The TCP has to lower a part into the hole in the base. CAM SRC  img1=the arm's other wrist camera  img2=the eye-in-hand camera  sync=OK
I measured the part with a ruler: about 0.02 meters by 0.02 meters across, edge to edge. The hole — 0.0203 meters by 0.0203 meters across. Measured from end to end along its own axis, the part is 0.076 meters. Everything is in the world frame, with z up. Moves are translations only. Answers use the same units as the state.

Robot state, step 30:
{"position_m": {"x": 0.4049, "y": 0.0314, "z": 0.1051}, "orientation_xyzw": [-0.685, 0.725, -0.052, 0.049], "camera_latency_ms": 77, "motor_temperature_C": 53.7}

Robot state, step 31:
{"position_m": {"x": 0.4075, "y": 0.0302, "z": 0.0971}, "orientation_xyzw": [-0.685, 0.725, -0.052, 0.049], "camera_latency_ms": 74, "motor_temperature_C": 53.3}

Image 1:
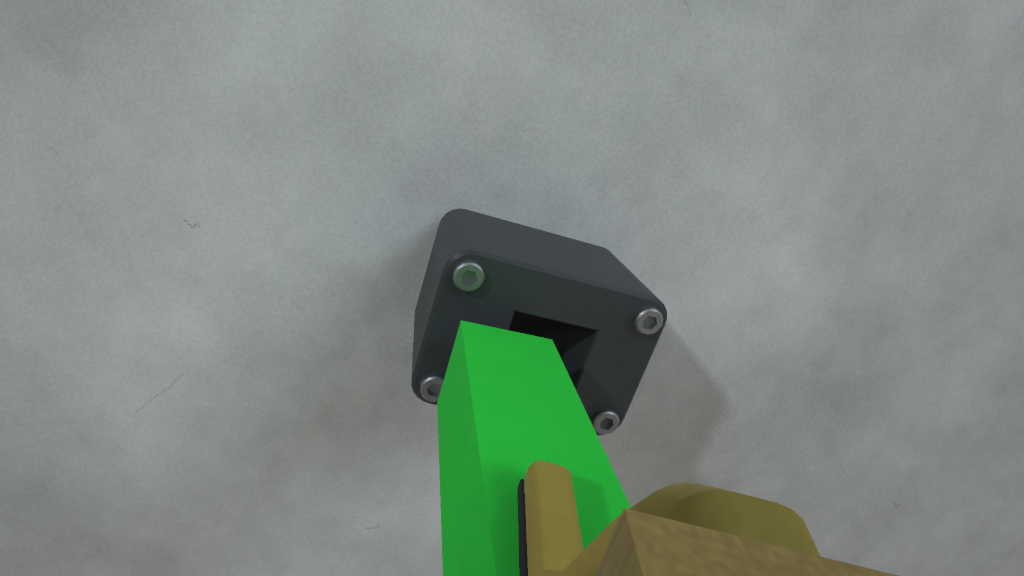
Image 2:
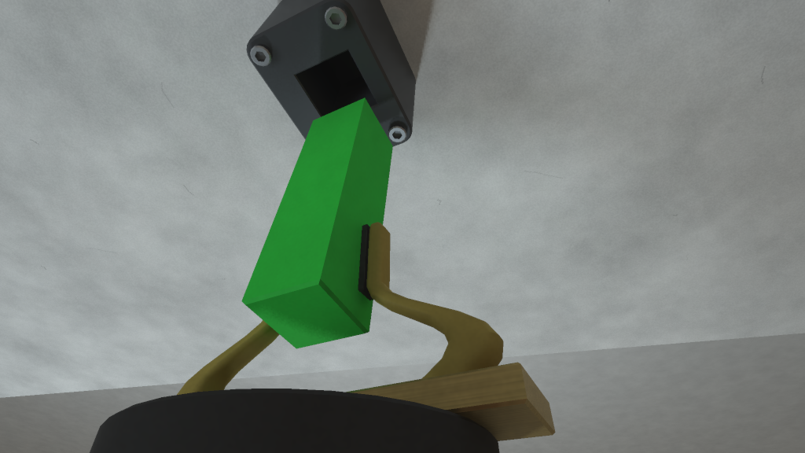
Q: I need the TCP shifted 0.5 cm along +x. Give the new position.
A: {"x": 0.4125, "y": 0.0302, "z": 0.0971}
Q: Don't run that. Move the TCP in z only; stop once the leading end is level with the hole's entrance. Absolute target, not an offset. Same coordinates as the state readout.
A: {"x": 0.4075, "y": 0.0302, "z": 0.0890}
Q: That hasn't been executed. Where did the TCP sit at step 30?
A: {"x": 0.4049, "y": 0.0314, "z": 0.1051}
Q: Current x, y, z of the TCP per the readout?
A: {"x": 0.4075, "y": 0.0302, "z": 0.0971}
